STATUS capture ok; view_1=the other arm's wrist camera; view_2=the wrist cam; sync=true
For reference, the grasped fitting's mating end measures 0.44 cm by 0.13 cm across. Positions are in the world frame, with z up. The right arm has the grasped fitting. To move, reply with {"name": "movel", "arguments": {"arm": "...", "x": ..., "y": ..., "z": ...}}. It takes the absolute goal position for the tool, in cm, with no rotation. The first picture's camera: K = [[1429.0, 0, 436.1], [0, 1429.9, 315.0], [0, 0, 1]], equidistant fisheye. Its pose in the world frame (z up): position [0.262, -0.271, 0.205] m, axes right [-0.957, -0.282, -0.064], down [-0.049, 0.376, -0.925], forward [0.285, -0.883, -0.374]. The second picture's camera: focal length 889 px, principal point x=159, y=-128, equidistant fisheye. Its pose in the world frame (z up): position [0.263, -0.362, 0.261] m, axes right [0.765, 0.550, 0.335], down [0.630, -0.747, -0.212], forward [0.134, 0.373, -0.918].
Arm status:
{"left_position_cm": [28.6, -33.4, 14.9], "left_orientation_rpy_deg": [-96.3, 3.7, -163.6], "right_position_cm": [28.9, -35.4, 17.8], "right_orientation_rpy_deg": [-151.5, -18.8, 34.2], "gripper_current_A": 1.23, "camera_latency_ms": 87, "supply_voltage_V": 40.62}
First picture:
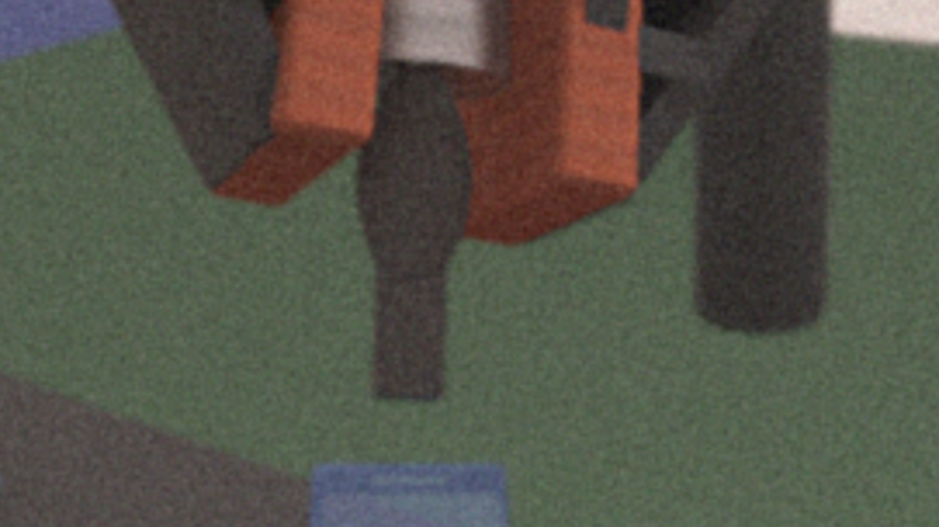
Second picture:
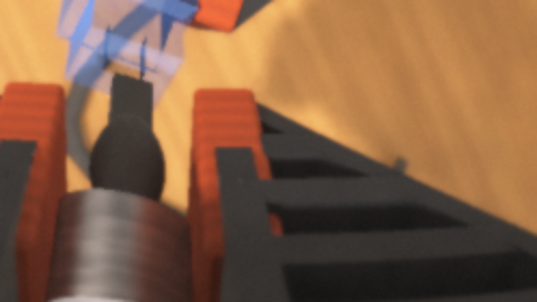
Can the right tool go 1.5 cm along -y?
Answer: {"name": "movel", "arguments": {"arm": "right", "x": 28.9, "y": -36.9, "z": 17.8}}
